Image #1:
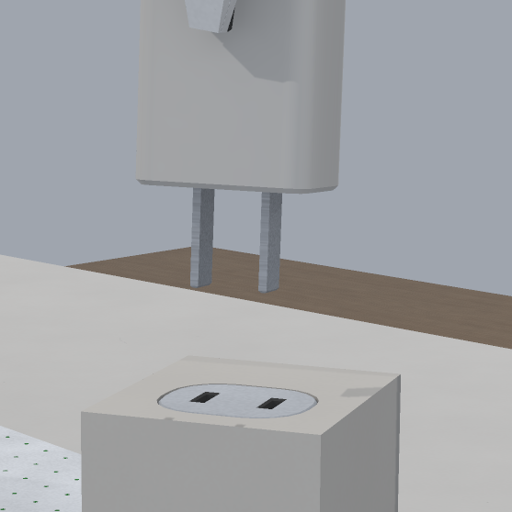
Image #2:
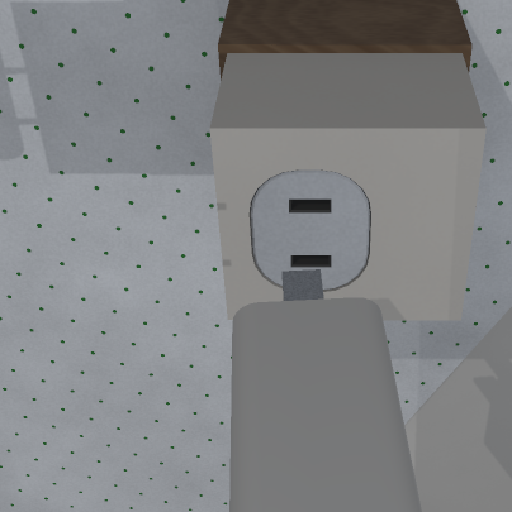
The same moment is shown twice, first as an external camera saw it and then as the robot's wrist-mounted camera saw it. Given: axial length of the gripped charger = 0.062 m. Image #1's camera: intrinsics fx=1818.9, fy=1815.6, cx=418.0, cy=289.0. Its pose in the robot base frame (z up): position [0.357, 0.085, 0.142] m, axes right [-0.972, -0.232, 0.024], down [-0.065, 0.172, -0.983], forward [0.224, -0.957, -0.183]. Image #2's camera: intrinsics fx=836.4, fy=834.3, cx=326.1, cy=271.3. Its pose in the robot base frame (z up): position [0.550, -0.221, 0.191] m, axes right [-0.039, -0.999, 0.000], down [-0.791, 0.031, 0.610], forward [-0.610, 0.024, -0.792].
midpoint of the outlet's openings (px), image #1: (238, 400)
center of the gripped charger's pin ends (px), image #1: (234, 288)
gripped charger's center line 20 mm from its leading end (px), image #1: (238, 175)
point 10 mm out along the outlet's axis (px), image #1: (238, 345)
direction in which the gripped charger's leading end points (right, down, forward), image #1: [-0.04, 0.99, 0.11]
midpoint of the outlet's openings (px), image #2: (310, 234)
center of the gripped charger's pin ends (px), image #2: (301, 302)
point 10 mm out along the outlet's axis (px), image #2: (309, 266)
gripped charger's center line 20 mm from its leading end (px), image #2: (309, 387)
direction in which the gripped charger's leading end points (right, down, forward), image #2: [-0.08, -0.61, 0.79]
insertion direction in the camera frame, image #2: [0.00, -0.61, 0.79]
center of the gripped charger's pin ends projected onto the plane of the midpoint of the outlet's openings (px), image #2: (304, 233)
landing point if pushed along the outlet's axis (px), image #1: (233, 401)
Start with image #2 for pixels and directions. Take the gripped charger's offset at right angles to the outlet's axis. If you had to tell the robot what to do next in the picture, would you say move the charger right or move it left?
I'd say move it right.
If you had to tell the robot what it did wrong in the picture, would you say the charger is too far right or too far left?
I'd say it's too far left.
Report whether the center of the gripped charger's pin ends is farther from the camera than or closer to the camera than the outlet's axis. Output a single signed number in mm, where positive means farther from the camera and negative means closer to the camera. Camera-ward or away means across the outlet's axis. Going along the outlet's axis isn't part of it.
0
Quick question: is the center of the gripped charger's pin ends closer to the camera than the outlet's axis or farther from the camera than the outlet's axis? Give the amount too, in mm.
0 mm
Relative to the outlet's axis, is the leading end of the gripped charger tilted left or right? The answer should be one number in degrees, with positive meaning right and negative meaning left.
-5
